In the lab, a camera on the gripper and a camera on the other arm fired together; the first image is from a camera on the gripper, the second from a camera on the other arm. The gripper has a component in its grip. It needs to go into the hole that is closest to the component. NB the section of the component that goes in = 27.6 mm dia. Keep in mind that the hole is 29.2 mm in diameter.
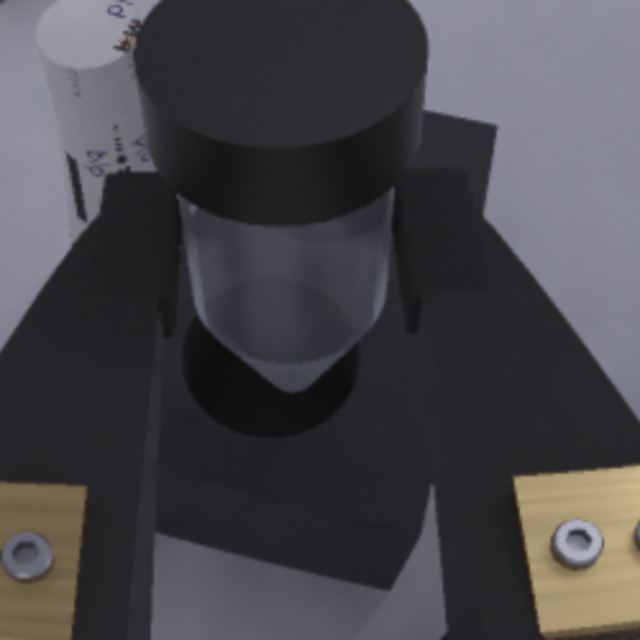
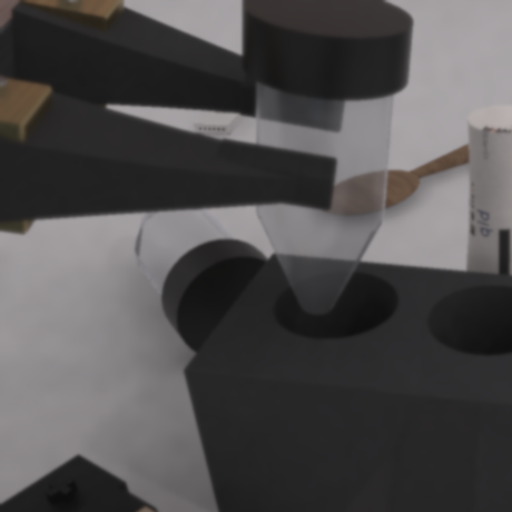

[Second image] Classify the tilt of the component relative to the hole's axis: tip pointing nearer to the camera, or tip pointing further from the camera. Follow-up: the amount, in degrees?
nearer, 1 degree

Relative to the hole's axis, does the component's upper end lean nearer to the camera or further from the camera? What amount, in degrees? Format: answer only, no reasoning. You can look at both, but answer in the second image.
further, 1 degree

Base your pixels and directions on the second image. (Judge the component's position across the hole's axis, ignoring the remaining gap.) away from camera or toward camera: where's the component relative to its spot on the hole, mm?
toward camera, 2.9 mm

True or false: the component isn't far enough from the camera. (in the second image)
True
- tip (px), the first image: (292, 374)
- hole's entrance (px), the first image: (270, 355)
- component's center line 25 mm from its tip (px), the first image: (289, 281)
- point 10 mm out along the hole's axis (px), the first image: (270, 329)
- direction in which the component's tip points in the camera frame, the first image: [0.04, 0.74, 0.67]
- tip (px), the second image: (316, 306)
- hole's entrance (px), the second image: (336, 303)
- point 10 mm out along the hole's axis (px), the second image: (331, 267)
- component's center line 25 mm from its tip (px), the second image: (320, 210)
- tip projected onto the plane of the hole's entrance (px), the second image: (317, 312)
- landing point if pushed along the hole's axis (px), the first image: (292, 378)

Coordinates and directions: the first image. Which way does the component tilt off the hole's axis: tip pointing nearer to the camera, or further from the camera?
nearer

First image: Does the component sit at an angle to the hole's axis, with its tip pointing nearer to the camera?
yes
